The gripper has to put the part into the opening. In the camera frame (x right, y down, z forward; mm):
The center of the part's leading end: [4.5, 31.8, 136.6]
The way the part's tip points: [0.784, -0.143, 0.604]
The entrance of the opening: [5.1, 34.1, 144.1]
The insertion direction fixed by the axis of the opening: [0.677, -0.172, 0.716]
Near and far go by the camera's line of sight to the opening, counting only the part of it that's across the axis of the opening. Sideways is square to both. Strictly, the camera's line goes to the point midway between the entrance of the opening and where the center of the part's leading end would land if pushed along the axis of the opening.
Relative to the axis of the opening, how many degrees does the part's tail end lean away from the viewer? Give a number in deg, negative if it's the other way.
+7

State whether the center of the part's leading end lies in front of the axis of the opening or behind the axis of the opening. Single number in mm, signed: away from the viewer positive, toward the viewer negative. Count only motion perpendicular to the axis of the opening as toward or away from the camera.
-6

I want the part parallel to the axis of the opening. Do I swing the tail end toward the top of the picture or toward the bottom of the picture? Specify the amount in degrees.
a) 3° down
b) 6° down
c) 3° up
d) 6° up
b

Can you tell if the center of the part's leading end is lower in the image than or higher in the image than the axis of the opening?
Higher
